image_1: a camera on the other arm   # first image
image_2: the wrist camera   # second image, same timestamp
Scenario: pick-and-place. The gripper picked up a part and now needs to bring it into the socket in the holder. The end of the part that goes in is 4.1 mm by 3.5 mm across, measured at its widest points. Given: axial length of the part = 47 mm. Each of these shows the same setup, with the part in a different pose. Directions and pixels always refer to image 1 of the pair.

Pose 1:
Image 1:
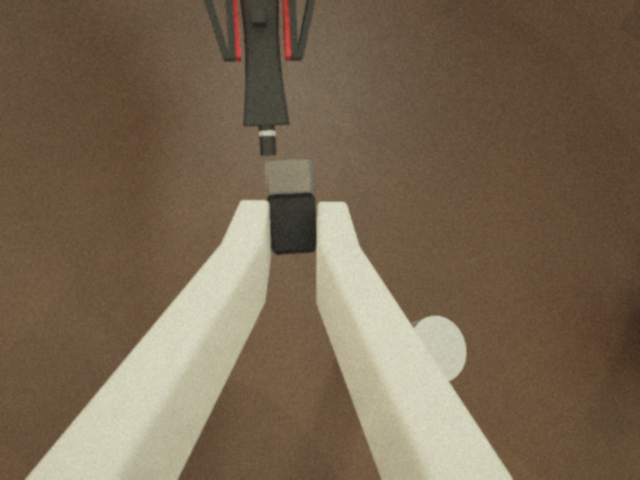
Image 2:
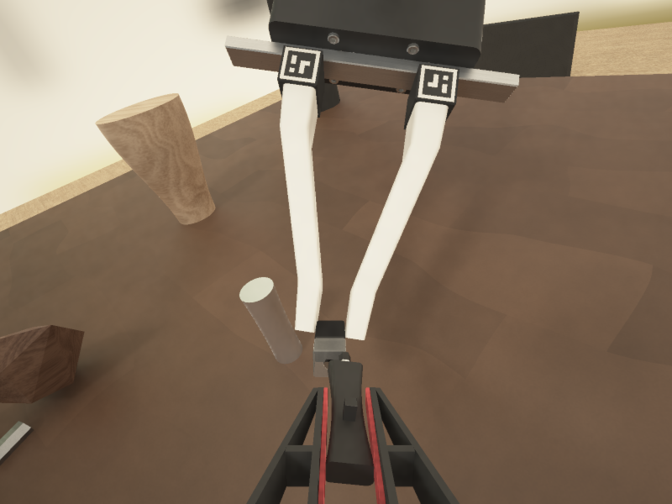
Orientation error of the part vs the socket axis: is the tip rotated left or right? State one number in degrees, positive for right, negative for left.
0.0
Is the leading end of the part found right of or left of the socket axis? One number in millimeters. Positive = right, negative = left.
-5.0
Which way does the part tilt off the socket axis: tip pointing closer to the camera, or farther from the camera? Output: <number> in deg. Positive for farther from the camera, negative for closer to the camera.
0.0

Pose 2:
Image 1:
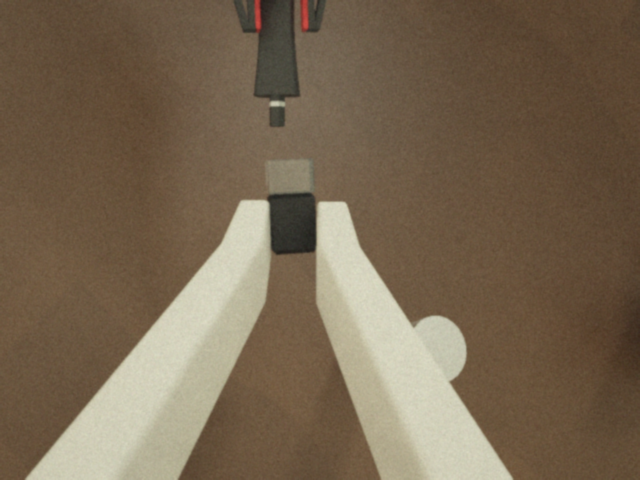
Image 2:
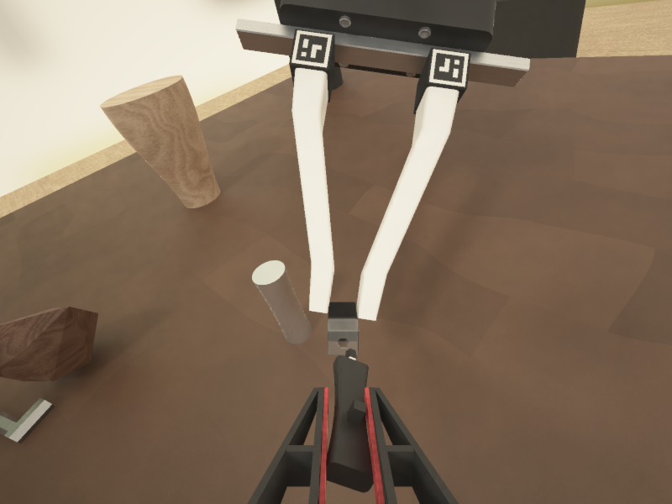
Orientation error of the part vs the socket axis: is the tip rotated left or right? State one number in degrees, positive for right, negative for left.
-2.9
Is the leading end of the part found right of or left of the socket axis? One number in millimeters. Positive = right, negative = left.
-2.4
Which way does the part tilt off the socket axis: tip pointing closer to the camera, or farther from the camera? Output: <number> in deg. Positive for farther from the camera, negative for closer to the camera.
-0.5

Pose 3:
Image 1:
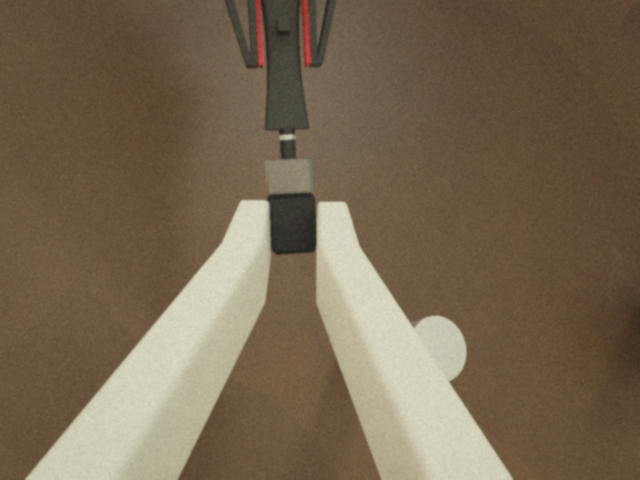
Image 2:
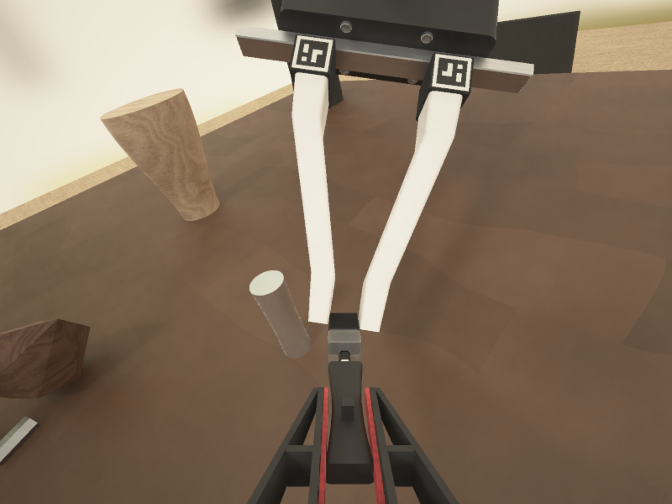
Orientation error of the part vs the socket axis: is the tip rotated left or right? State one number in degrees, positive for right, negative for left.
0.0
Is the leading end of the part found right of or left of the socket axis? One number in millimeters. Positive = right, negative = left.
0.0
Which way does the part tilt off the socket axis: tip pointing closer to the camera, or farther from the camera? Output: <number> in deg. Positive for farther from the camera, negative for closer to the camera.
0.0

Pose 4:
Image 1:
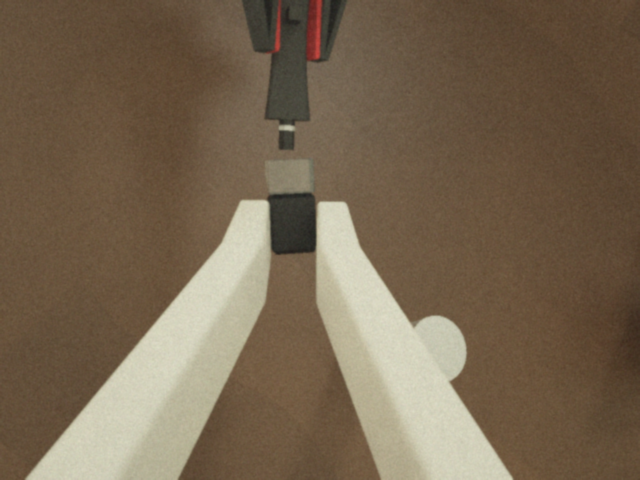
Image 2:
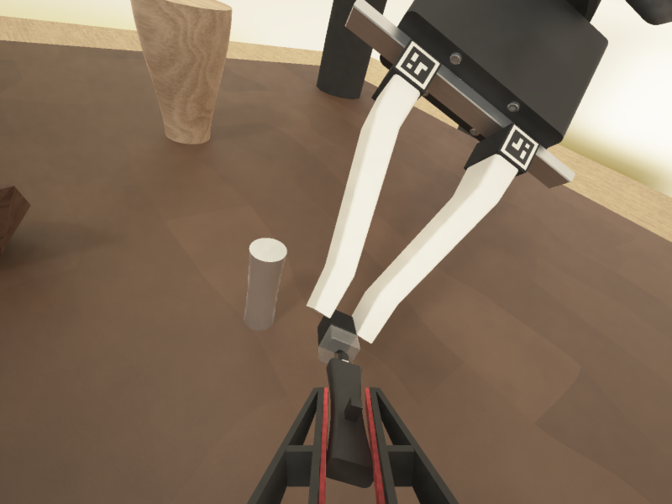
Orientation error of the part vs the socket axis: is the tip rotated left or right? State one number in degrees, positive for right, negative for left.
-4.7
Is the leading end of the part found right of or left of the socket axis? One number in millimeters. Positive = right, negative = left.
-0.4
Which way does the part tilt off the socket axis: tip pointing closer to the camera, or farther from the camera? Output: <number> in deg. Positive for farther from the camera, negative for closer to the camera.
0.9

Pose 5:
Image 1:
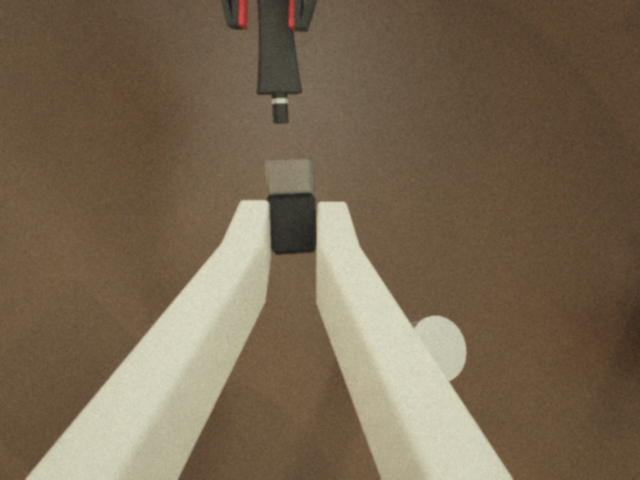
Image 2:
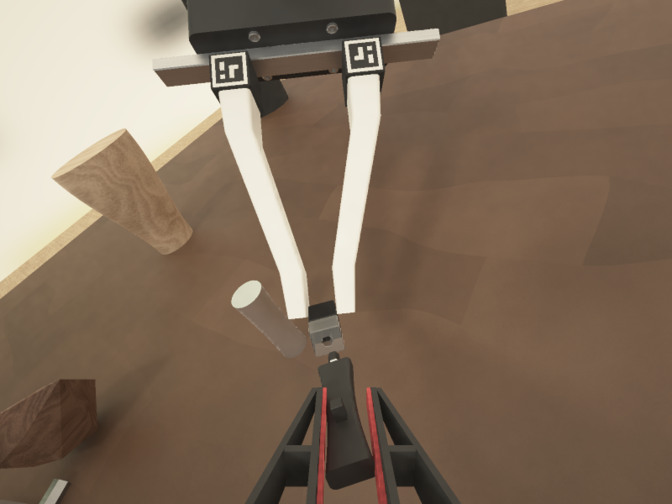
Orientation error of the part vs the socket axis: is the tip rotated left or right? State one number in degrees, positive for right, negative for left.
0.0
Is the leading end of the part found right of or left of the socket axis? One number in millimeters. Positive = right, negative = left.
-1.4
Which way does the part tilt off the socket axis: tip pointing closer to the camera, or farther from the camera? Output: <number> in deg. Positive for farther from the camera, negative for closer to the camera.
0.0
